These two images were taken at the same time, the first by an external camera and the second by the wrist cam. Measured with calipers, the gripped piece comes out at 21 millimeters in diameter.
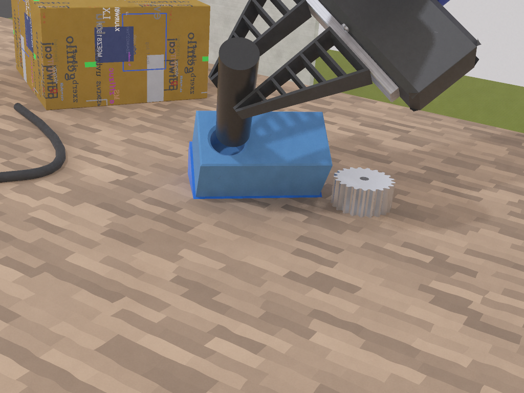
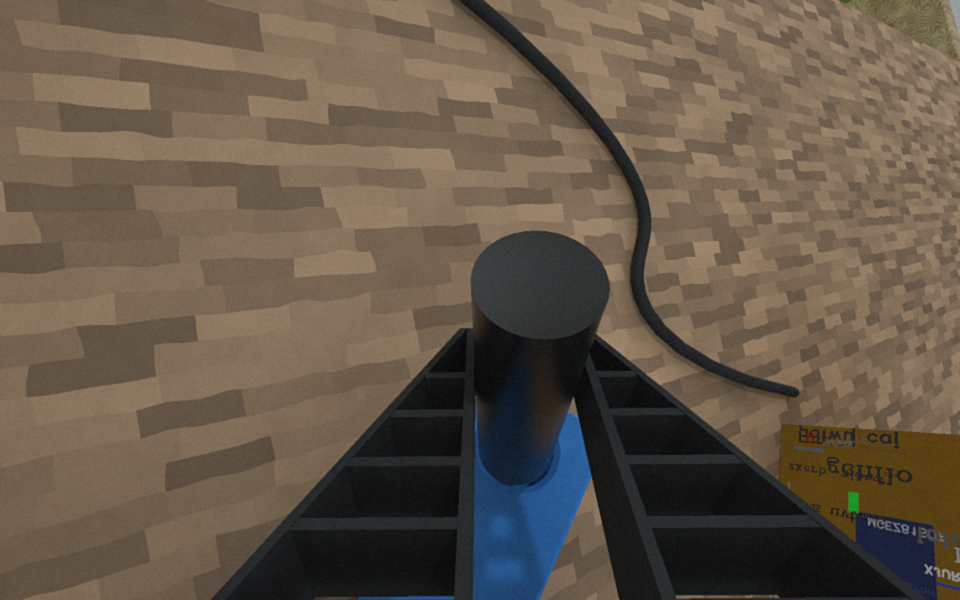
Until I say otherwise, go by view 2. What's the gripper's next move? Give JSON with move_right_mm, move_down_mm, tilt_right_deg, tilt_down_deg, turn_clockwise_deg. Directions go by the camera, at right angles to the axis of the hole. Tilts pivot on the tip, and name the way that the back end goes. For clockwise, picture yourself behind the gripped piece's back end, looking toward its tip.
{"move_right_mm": 1.6, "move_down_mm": -1.3, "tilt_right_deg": 1, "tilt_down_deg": 6, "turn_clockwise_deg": 0}

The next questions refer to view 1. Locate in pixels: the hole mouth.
(228, 139)

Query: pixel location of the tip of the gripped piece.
(232, 132)

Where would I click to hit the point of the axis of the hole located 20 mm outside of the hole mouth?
(232, 119)

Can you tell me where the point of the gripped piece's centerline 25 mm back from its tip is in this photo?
(234, 109)

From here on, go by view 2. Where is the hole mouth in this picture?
(518, 448)

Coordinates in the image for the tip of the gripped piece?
(514, 446)

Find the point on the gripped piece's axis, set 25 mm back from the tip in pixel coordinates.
(520, 412)

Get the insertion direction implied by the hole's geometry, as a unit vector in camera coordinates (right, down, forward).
[0.00, 0.50, 0.86]

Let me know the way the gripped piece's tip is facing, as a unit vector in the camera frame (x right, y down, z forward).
[0.01, 0.59, 0.81]

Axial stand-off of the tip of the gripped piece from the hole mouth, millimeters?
8.4 mm

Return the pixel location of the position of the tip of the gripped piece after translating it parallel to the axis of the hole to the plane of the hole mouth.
(513, 453)

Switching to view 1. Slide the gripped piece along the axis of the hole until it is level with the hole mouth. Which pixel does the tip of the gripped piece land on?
(231, 140)

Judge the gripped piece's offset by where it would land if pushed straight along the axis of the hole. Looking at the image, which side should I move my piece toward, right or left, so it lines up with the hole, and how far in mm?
Left, 2.0 mm

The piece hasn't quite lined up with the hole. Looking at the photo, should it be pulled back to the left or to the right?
It should be pulled back to the left.
